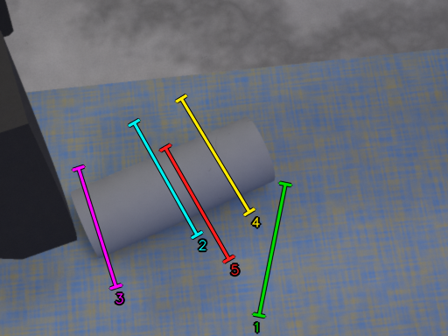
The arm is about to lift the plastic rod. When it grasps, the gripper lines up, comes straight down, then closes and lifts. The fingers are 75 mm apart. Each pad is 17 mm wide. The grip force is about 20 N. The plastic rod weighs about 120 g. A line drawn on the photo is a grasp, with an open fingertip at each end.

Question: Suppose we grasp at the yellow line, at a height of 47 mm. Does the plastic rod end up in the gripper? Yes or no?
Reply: No
